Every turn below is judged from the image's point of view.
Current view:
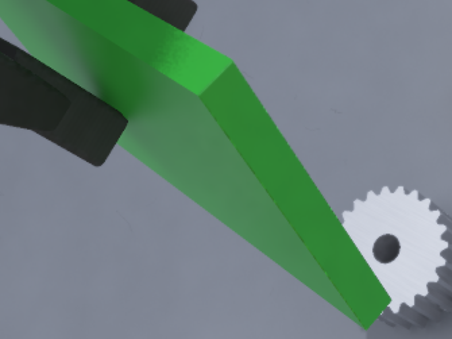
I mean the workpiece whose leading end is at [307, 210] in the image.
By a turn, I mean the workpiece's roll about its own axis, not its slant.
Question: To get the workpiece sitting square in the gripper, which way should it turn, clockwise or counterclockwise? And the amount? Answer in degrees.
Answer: counterclockwise, 15°
